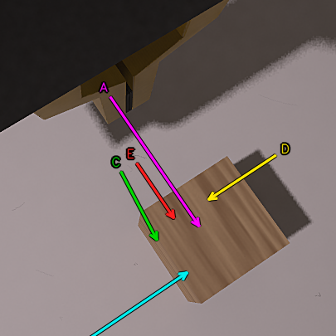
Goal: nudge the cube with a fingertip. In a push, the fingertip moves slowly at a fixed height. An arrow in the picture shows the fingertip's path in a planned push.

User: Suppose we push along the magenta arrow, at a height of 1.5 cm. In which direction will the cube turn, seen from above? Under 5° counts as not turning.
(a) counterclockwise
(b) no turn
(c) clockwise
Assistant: b
